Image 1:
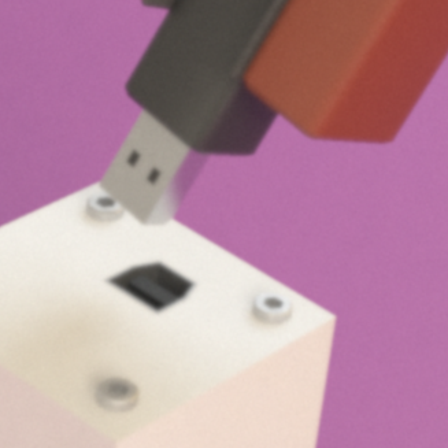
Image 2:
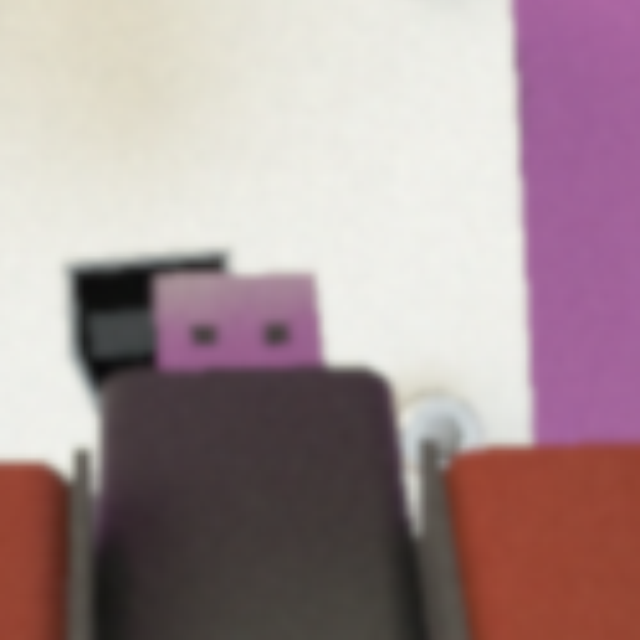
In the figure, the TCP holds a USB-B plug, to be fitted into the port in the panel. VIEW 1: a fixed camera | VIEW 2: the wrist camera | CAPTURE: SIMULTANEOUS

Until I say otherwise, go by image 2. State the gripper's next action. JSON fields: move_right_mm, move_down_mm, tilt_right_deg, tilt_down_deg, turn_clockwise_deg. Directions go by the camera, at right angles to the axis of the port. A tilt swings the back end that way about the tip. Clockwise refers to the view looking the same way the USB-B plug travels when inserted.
{"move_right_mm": -2.3, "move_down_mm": 1.8, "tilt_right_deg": 9, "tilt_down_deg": -24, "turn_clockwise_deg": 1}
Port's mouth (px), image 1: (154, 284)
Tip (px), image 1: (137, 206)
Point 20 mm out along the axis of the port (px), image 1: (169, 143)
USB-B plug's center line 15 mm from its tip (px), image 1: (200, 102)
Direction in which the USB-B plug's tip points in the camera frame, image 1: [-0.51, 0.81, 0.28]
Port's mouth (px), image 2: (152, 333)
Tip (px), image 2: (237, 331)
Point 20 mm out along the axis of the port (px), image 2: (232, 404)
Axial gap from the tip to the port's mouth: 11 mm
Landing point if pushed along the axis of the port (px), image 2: (194, 298)
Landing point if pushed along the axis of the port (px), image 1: (130, 280)
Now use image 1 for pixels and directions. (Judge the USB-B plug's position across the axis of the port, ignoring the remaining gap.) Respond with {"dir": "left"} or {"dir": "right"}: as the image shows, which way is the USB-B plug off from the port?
{"dir": "left"}
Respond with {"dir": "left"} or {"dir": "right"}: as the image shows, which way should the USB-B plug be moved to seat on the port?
{"dir": "right"}
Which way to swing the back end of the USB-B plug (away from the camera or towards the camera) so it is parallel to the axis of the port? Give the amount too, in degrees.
11° towards
